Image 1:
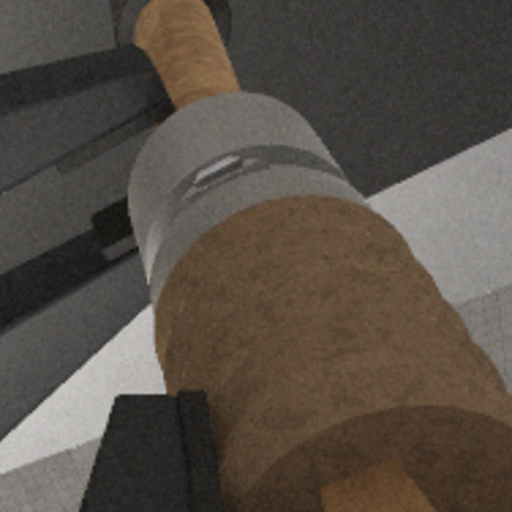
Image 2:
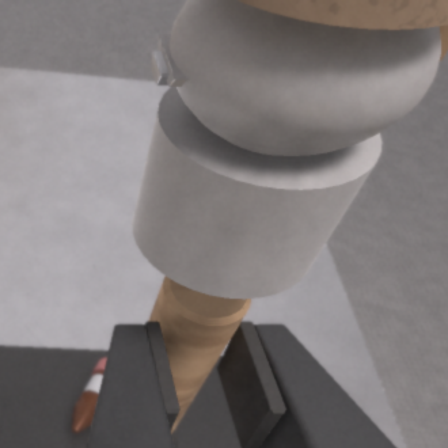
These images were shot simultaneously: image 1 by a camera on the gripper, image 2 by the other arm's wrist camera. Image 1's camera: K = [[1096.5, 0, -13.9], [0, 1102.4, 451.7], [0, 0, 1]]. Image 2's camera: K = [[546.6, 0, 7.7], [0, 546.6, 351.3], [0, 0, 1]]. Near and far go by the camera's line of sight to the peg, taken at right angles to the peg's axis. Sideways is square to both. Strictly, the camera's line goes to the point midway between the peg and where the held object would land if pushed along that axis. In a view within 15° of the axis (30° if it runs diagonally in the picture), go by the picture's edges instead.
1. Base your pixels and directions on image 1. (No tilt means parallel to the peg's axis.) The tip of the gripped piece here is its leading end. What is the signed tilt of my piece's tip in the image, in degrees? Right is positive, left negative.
-3°
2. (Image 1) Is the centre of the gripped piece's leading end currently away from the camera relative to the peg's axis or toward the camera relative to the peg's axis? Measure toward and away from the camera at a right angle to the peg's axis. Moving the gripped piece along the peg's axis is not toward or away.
toward
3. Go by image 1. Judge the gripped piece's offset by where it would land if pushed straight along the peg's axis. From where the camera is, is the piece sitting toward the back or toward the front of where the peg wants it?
front
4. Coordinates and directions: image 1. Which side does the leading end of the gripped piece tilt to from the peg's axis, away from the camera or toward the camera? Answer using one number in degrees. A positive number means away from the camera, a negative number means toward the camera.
1
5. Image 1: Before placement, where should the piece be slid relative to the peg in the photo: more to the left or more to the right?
It should be slid more to the left.
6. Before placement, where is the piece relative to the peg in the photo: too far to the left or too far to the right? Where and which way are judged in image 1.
It's too far to the right.
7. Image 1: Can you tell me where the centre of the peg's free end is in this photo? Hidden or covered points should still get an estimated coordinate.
(213, 166)
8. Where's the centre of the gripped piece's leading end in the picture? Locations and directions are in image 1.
(225, 188)
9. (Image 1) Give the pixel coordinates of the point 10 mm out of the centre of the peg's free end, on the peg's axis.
(222, 198)
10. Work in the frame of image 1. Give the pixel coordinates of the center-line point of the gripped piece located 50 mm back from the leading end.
(327, 410)
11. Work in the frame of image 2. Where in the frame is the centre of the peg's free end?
(208, 286)
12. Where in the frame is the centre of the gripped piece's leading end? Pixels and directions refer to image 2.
(220, 234)
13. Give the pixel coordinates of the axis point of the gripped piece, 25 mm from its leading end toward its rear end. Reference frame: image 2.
(293, 54)
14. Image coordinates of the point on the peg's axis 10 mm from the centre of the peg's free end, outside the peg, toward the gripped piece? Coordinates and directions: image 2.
(230, 242)
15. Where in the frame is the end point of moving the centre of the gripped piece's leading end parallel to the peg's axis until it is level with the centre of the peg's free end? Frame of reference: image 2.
(197, 282)
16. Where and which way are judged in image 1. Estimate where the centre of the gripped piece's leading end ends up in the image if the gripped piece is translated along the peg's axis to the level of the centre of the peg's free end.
(214, 154)
